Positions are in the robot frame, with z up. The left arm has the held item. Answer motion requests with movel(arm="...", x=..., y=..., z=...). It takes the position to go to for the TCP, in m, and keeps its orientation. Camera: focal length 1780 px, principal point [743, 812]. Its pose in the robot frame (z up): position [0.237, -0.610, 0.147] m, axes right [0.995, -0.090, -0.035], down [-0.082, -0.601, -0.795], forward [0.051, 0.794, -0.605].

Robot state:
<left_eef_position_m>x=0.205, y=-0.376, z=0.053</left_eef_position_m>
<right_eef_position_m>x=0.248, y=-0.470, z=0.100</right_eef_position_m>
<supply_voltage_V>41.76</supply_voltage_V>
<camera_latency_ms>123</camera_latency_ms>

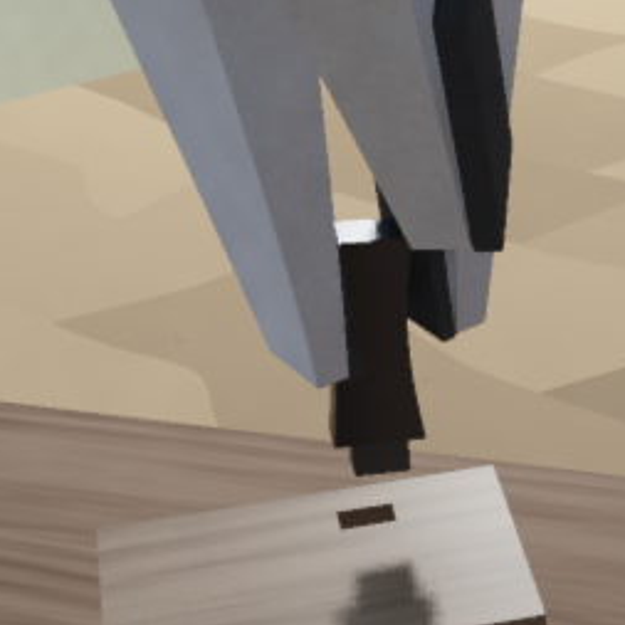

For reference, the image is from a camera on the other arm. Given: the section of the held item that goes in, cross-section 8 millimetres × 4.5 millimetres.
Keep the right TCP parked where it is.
movel(arm="right", x=0.248, y=-0.470, z=0.100)
